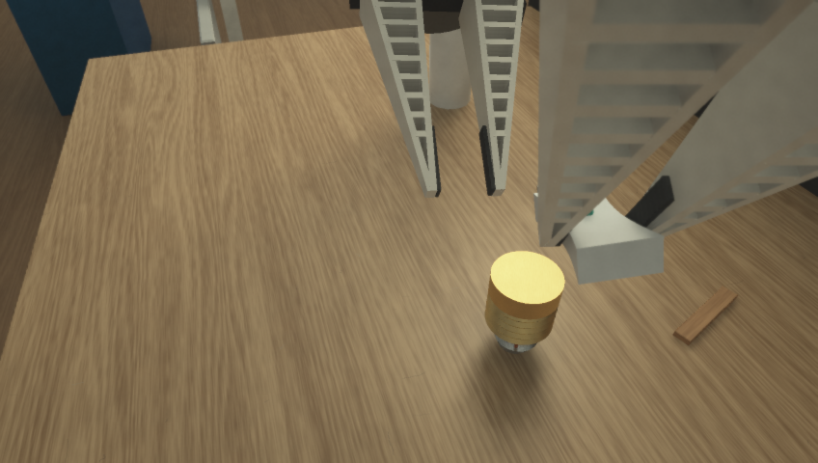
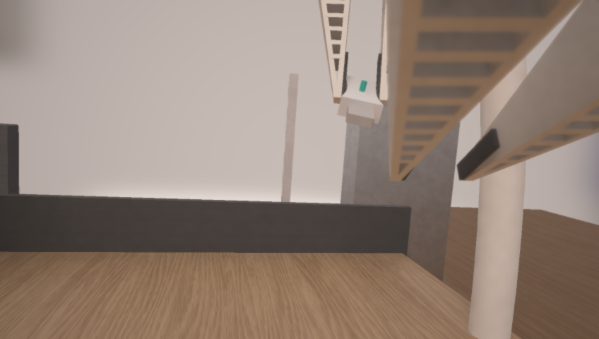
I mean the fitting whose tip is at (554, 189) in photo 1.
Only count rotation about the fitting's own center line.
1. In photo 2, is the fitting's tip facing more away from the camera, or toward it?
Toward
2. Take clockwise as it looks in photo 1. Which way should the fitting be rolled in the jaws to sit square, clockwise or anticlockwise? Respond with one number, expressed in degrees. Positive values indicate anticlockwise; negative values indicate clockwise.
-9
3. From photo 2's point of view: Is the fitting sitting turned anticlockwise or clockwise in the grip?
Clockwise
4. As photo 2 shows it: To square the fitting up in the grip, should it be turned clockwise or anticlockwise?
Anticlockwise
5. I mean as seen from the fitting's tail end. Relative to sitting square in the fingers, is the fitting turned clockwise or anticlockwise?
Anticlockwise
